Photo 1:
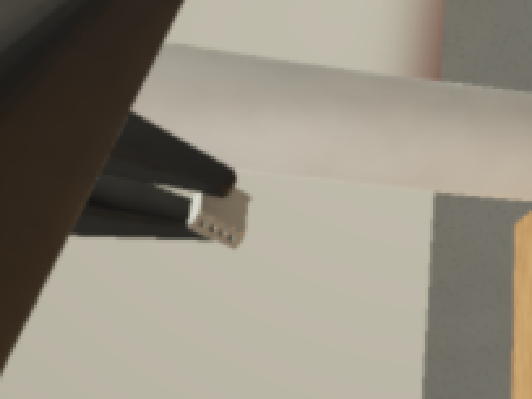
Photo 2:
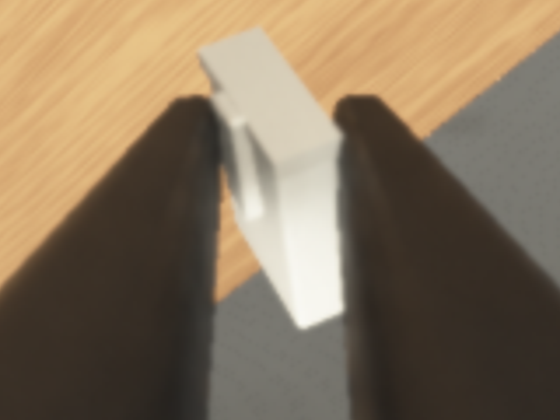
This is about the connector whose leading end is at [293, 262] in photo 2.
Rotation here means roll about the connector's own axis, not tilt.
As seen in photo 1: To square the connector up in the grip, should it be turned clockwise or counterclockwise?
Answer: Counterclockwise

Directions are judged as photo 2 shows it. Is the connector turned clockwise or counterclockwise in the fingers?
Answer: Counterclockwise

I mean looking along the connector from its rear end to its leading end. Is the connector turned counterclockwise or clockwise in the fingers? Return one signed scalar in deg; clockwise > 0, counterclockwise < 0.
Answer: -24
